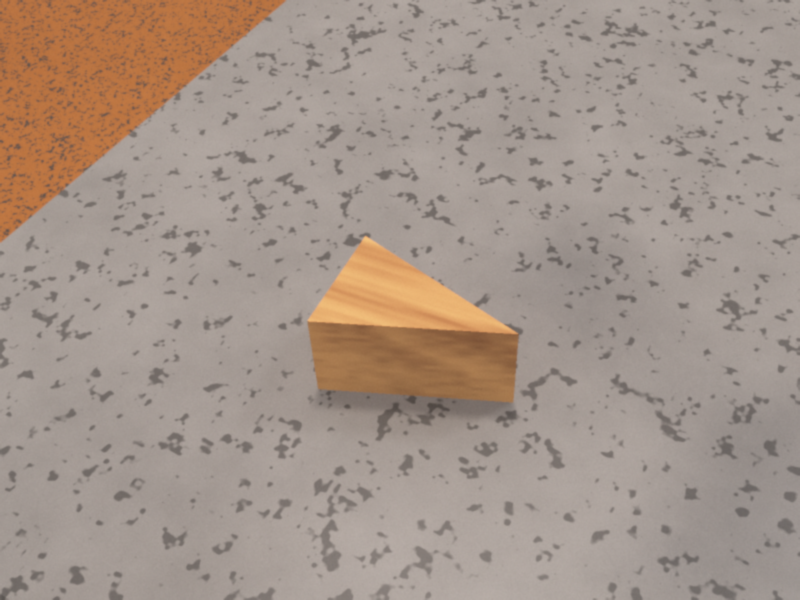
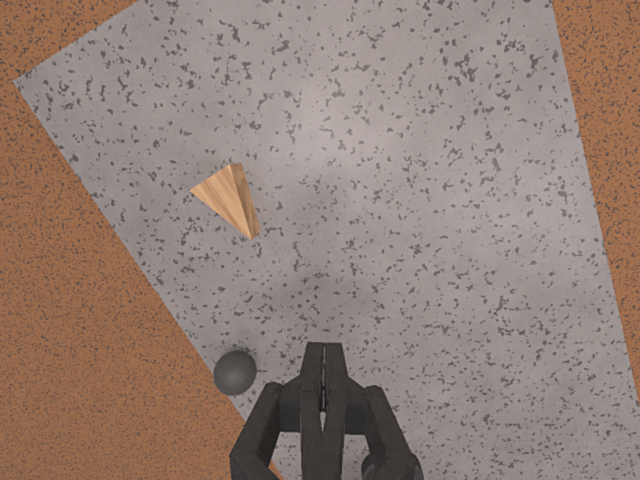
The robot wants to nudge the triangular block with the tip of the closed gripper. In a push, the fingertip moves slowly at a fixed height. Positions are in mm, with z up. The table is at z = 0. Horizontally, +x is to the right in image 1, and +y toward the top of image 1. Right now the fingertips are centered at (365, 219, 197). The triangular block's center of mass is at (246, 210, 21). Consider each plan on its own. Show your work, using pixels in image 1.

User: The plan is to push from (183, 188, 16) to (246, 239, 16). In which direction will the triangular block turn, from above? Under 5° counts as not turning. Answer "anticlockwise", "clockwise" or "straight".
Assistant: Center of mass: (397, 330)
Path: (233, 386) to (397, 285)
Looking along the push, its line passes 23 mm left of the center of mass.
Pushing on the left turns it clockwise.
Answer: clockwise

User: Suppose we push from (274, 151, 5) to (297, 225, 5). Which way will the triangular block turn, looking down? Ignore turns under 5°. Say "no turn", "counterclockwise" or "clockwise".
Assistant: Center of mass: (397, 330)
Path: (475, 480) to (521, 324)
Looking along the push, its line passes 44 mm right of the center of mass.
Pushing on the right turns it counterclockwise.
Answer: counterclockwise
